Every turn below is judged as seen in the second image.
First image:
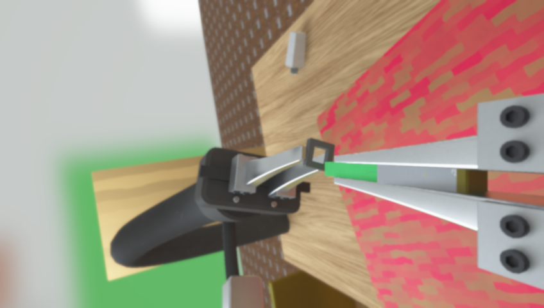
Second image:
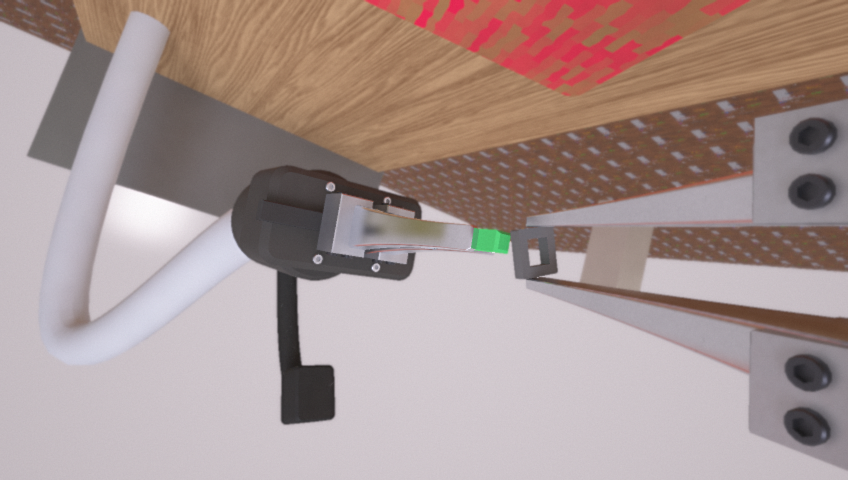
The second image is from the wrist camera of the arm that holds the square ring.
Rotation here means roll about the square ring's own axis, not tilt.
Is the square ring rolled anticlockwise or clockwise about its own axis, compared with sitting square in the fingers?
Anticlockwise
